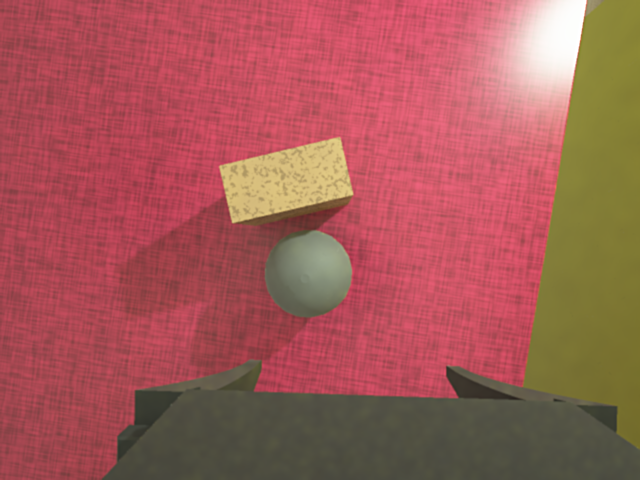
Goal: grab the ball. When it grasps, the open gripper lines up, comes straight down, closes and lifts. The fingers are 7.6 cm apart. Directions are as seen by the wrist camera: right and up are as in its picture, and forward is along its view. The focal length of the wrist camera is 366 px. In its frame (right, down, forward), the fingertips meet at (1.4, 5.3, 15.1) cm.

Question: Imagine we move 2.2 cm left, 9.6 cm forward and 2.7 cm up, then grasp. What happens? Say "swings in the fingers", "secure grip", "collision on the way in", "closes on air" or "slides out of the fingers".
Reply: secure grip

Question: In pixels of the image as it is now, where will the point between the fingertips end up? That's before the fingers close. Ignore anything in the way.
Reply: (307, 278)

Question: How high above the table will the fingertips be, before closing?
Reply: 3.6 cm

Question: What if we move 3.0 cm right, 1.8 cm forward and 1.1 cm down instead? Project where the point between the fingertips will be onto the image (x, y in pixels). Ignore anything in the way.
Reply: (414, 377)

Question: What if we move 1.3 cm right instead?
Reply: (385, 367)

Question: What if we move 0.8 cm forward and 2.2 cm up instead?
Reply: (351, 311)

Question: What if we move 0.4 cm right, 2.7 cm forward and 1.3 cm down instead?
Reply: (356, 375)

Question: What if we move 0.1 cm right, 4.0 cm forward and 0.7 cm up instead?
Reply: (349, 326)

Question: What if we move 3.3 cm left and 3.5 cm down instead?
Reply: (272, 451)

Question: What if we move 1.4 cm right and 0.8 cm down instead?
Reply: (388, 386)

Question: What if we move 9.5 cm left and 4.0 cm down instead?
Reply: (124, 464)
